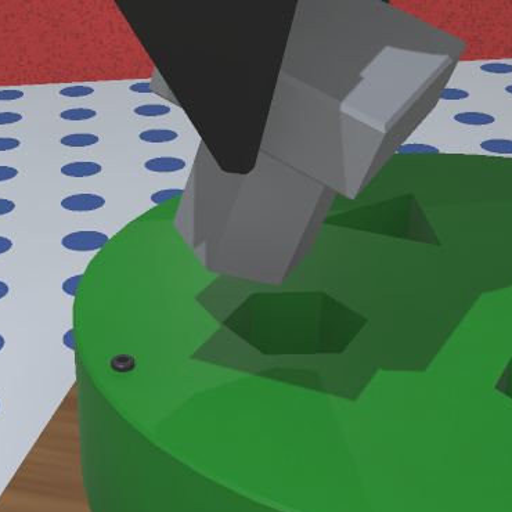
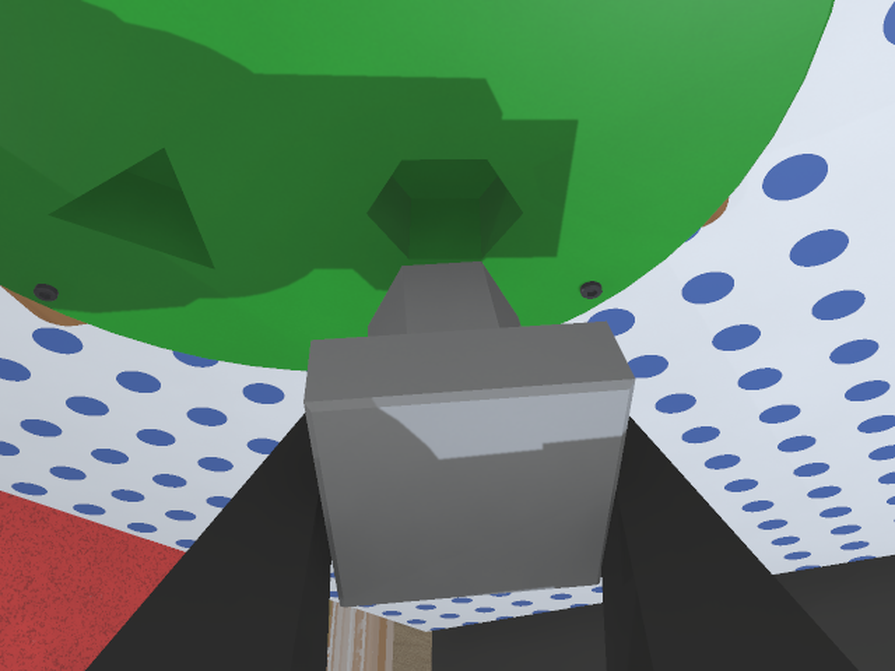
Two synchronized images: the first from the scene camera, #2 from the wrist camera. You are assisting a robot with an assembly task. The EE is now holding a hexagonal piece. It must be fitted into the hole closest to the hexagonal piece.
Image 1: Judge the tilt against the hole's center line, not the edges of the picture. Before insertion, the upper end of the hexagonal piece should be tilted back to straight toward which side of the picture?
Left
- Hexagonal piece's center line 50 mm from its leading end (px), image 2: x=469, y=491
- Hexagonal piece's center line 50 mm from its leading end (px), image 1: x=318, y=46
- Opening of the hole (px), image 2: x=444, y=213
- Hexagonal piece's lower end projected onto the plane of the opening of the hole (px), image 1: x=239, y=307

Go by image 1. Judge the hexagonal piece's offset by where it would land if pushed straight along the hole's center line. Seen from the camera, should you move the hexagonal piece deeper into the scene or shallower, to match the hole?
Shallower

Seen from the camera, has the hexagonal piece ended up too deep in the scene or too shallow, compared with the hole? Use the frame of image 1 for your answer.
Too deep
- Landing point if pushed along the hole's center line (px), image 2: x=443, y=258

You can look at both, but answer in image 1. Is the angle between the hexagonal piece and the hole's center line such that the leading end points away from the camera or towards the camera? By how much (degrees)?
Away, 12.8 deg

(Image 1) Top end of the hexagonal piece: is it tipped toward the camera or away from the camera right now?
toward

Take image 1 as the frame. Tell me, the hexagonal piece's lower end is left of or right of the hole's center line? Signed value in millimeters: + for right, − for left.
-13.0
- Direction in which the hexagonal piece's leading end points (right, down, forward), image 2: [-0.09, -0.58, 0.81]
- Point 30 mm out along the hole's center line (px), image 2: x=445, y=325
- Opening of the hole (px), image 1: x=294, y=321
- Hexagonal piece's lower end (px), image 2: x=443, y=321
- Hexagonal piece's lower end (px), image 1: x=241, y=237
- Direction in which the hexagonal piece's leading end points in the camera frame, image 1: [-0.20, 0.67, 0.72]

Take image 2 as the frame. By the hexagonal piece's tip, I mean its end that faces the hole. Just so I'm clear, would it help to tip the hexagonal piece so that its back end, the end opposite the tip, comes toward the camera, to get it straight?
No

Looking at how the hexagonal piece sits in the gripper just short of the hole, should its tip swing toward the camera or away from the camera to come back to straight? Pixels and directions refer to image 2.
Its tip should swing 20.2° toward the camera.

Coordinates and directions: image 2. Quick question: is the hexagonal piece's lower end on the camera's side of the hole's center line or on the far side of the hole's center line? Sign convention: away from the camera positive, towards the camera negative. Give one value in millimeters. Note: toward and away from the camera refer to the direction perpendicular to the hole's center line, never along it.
14.3
